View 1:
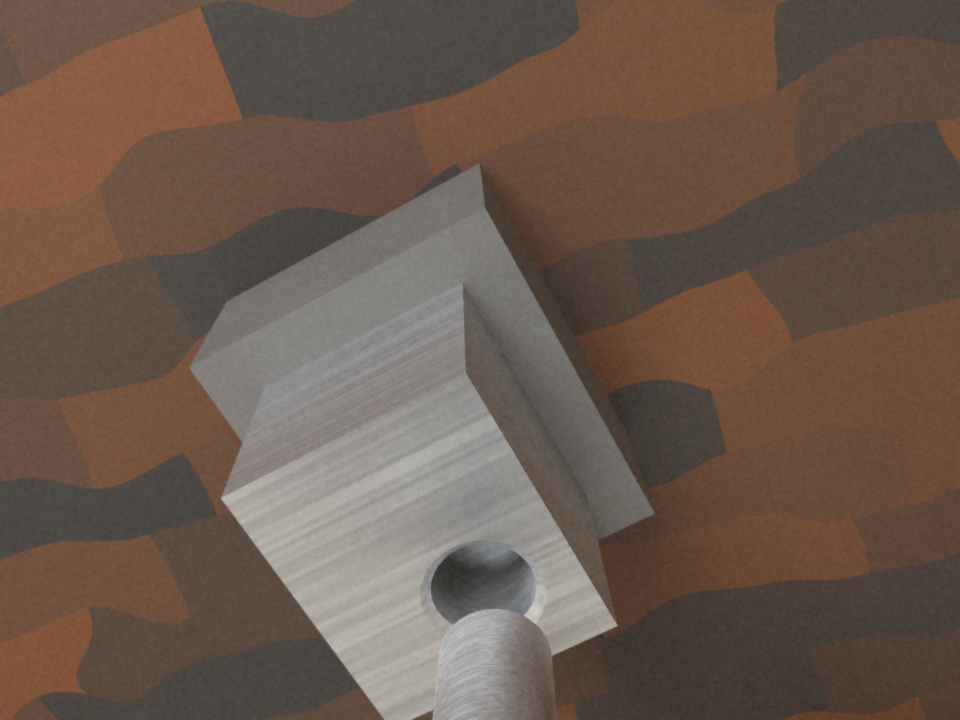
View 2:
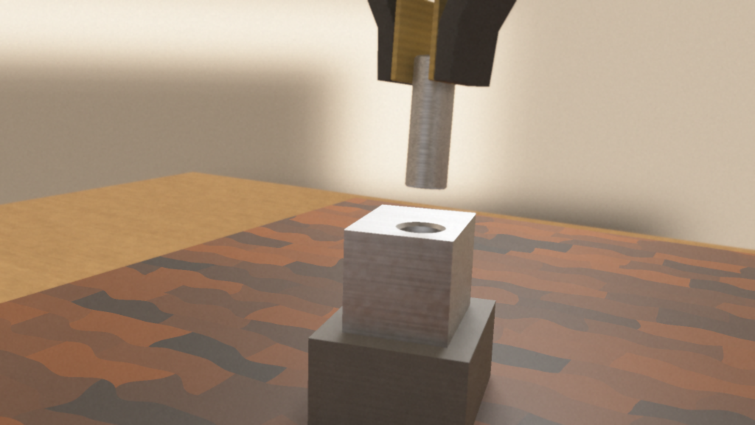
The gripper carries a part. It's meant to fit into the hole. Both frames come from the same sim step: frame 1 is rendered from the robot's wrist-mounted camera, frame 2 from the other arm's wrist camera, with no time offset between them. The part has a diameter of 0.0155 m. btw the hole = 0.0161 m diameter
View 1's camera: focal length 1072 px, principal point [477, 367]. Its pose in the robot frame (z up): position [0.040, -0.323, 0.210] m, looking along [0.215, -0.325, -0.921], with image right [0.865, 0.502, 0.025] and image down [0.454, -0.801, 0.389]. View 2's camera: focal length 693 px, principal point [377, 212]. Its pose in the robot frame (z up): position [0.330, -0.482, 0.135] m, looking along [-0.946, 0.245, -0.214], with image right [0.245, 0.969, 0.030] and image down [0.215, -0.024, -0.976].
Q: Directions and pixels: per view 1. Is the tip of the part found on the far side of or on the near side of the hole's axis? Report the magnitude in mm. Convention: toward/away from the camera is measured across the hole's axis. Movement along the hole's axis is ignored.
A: 0 mm
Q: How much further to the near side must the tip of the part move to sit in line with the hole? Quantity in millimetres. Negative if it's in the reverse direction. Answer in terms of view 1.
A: 0
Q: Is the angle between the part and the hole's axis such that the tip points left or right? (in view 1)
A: right
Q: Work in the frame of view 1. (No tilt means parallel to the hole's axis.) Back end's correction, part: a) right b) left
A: a
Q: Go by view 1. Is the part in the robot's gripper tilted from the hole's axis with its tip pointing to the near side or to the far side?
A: far side
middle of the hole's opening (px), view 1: [483, 594]
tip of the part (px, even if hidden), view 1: [495, 656]
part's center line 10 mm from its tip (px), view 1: [494, 699]
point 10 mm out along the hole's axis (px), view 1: [485, 635]
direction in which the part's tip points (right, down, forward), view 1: [0.02, -0.29, 0.96]
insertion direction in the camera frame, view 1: [-0.02, -0.39, 0.92]
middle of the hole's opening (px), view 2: [420, 227]
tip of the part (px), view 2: [425, 187]
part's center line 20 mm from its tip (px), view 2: [430, 133]
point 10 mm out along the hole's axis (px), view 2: [422, 201]
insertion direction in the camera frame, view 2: [-0.03, 0.98, 0.21]
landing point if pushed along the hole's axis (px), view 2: [423, 227]
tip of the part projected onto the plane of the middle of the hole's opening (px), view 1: [491, 592]
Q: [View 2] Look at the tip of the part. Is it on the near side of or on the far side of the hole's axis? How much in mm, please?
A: 0 mm
